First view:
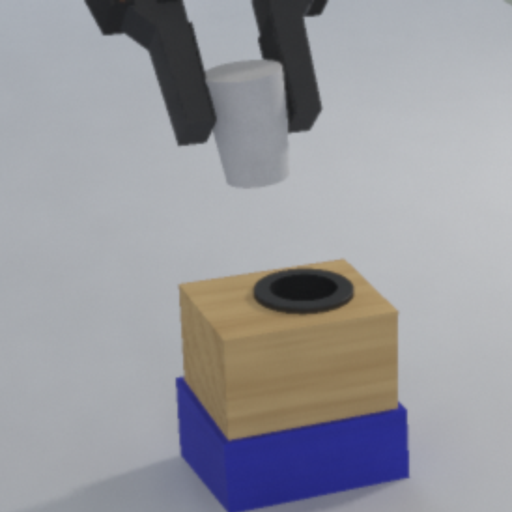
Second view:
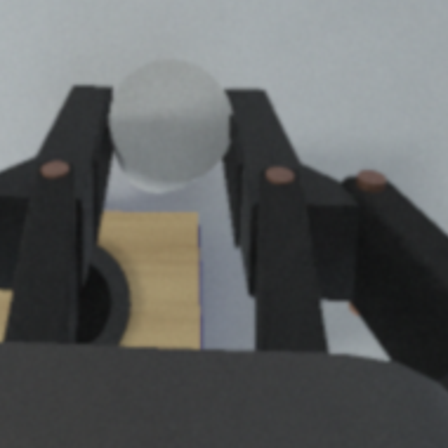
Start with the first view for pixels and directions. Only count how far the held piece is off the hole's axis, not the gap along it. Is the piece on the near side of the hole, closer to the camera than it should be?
Yes
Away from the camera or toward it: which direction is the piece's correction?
Away from the camera.
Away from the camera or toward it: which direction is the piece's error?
Toward the camera.
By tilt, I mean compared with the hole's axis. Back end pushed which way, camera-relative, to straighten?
Toward the camera.
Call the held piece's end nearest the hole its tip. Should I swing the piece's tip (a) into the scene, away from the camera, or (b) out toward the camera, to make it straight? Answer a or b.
a
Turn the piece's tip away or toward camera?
away
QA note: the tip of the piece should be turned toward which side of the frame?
Left
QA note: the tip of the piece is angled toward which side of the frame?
Right
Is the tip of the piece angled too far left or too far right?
Too far right
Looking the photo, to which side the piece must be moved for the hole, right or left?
Right
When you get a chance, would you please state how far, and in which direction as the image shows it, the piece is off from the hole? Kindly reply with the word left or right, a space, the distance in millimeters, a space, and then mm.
left 15 mm
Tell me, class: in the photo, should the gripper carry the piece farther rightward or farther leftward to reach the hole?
It should carry it farther rightward.
